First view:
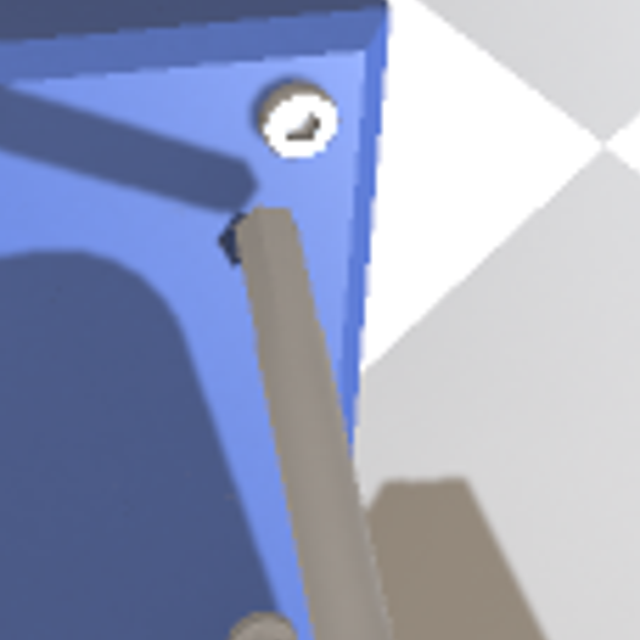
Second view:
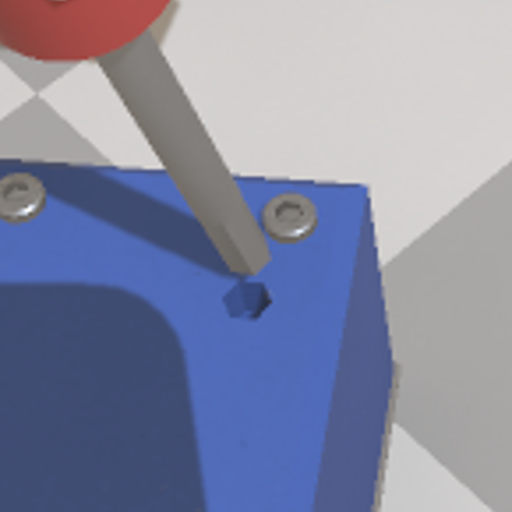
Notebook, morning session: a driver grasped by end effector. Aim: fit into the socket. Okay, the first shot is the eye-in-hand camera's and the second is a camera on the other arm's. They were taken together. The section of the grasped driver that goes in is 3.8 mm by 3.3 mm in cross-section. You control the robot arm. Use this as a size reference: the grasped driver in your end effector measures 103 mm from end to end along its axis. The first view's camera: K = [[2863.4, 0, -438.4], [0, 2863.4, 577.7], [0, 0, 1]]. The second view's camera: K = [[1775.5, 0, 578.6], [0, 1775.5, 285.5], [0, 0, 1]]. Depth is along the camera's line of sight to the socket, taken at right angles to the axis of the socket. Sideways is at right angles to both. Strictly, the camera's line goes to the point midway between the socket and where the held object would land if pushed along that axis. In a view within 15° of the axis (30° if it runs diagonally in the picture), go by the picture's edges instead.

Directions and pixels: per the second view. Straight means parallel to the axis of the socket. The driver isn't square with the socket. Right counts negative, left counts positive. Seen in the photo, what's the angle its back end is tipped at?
8°
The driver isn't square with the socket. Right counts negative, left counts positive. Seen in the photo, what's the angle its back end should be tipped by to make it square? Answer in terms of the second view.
-8°
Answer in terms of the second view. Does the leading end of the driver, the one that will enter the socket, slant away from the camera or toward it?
away
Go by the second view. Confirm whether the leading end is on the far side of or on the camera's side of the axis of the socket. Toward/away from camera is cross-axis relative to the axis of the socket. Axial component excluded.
far side
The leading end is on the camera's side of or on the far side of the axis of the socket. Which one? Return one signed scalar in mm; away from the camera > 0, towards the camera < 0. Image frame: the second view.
2
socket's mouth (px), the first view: (250, 238)
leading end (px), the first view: (265, 226)
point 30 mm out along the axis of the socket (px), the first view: (377, 524)
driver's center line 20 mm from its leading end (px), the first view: (316, 464)
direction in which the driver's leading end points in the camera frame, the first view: [0.04, -0.72, 0.69]
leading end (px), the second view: (249, 255)
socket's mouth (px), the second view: (247, 300)
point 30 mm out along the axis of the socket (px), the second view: (183, 59)
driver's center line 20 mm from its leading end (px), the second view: (179, 140)
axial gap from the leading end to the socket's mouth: 3 mm
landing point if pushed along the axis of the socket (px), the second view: (254, 275)
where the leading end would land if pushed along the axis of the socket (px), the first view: (254, 202)
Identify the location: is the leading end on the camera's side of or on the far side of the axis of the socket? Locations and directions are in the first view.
camera's side
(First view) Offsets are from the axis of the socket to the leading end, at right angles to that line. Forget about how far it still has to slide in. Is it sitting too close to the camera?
Yes
